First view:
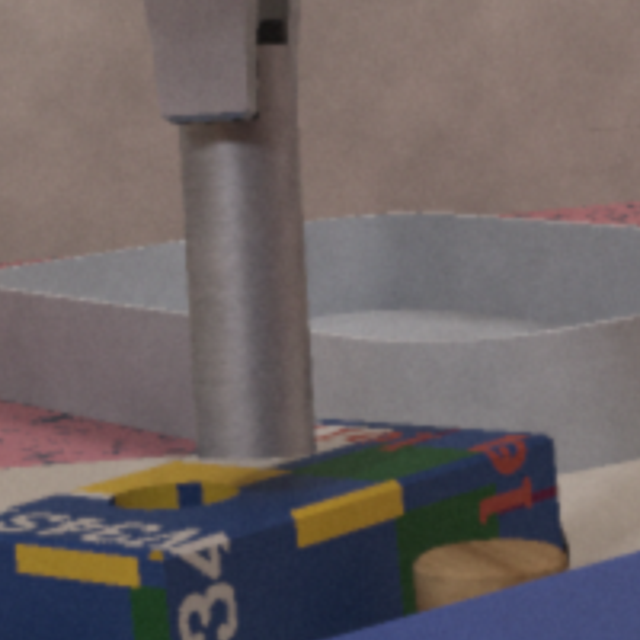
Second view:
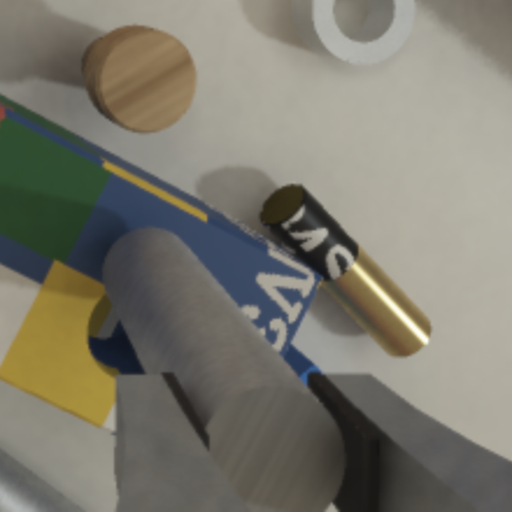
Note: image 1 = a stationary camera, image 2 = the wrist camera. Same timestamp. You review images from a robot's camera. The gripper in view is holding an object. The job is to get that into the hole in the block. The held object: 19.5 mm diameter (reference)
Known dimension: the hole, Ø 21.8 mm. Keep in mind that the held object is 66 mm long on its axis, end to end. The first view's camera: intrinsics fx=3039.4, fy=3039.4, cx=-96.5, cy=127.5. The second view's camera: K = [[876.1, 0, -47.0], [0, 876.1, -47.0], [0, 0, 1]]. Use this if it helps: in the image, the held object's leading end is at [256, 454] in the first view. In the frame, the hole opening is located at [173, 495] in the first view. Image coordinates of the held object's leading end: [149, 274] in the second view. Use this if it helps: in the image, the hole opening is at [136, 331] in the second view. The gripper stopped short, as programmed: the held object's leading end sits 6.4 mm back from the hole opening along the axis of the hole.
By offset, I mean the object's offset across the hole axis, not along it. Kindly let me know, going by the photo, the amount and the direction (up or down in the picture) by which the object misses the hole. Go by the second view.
Up, 14.7 mm
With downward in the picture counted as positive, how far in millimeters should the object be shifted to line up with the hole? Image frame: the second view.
+14.7 mm
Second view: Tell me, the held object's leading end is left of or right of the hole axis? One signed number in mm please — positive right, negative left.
0.6
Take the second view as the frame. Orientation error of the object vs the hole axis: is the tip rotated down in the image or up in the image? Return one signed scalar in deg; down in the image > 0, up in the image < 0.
1
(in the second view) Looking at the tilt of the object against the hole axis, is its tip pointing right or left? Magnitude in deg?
right, 7°
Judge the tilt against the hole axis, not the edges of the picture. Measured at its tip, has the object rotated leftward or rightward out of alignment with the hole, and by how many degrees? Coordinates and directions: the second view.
Rightward, 7°
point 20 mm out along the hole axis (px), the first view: [162, 375]
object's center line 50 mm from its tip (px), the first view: [239, 149]
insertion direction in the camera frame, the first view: [0.10, 0.99, 0.06]
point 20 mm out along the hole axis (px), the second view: [171, 377]
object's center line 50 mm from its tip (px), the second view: [230, 396]
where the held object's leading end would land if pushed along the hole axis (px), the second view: [138, 263]
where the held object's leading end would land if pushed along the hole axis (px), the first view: [259, 493]
